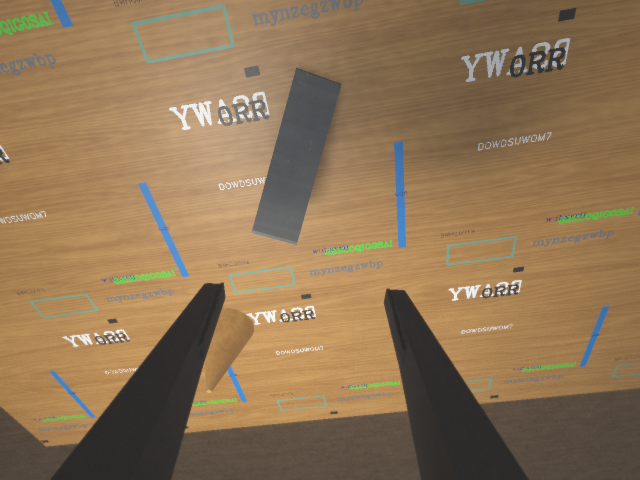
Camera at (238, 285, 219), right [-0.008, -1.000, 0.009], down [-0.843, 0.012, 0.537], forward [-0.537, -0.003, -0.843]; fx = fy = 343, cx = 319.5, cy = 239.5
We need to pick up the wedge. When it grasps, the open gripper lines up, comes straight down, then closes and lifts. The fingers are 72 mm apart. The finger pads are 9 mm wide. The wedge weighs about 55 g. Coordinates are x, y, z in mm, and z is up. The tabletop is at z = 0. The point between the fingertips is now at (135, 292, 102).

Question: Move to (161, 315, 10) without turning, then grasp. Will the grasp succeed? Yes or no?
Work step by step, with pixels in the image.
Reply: Open fingertips: (213, 162) and (327, 168)
Their height above the table: 10 mm
Way in: clear.
The fingers overlap it by 25 mm from their tips.
Width at the pads: 28 mm
Once gripped, the pads press on it about 5° from head-on.
Weight: about 55 g
Center of mass: (291, 173), 2 mm horizontally from the middle of where it's gripped
The pads can hold that.
Answer: Yes

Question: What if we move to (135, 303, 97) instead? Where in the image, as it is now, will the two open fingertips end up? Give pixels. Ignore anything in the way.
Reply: (201, 283) and (357, 288)

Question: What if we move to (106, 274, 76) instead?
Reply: (275, 298) and (403, 303)

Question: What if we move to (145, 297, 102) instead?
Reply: (209, 271) and (375, 277)

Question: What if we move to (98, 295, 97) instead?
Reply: (231, 339) and (370, 343)

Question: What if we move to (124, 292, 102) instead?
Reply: (228, 308) and (382, 312)

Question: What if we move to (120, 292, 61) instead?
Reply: (245, 263) and (370, 267)

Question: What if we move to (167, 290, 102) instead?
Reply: (216, 228) and (396, 235)

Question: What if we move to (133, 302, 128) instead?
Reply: (183, 340) and (369, 345)
